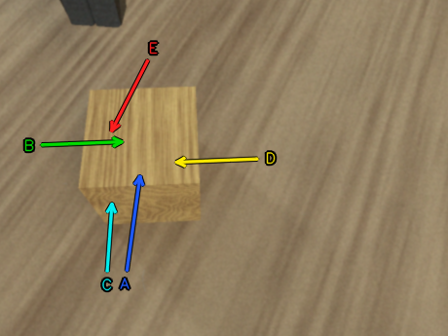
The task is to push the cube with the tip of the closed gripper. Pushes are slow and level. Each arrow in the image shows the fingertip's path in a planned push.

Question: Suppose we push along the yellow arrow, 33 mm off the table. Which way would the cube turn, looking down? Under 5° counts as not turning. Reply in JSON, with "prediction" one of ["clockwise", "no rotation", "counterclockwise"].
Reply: {"prediction": "clockwise"}
